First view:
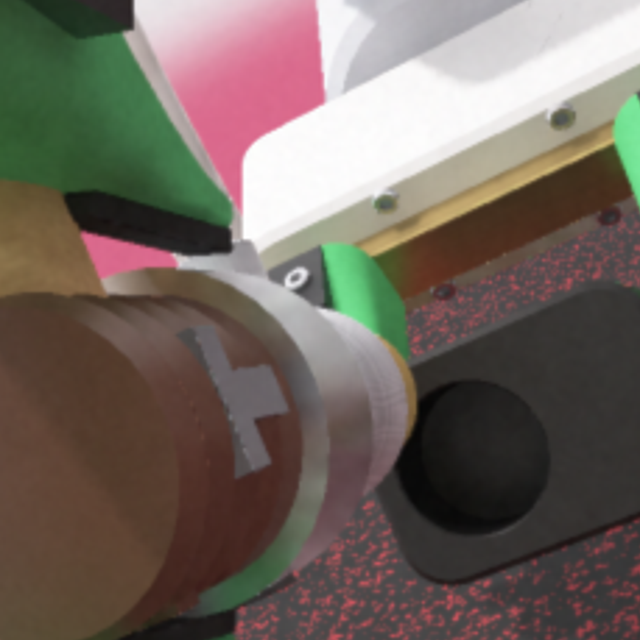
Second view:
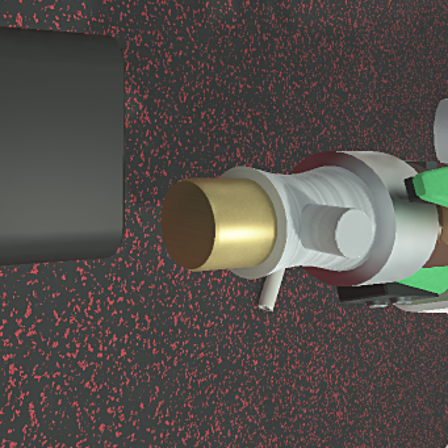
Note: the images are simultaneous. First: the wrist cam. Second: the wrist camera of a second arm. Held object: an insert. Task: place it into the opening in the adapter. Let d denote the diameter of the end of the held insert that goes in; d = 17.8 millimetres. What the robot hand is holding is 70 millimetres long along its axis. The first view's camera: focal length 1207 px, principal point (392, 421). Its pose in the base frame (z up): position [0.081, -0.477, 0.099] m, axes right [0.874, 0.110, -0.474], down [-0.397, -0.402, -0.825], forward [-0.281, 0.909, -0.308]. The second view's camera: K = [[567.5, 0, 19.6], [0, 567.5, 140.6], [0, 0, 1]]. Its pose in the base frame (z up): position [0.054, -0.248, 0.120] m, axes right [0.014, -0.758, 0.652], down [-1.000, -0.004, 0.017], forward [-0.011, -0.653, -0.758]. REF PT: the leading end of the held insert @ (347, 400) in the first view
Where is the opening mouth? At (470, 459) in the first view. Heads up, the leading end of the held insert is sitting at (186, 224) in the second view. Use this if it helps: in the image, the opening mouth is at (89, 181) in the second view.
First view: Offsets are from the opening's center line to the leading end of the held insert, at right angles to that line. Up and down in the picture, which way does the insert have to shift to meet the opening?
Down
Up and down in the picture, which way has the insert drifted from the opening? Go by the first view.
Up
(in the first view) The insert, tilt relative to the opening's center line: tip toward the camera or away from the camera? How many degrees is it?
0°
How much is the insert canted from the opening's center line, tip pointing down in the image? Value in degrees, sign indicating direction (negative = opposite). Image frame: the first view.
0
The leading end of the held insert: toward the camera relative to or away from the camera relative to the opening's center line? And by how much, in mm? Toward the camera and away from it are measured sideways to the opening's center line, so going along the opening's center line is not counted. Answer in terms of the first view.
away, 8 mm
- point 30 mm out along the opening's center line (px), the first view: (412, 492)
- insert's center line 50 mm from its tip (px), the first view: (158, 446)
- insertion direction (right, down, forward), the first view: [0.27, -0.09, 0.96]
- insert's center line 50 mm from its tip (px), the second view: (372, 215)
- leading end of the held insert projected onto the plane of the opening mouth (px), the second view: (120, 227)
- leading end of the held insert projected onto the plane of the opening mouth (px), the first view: (380, 392)
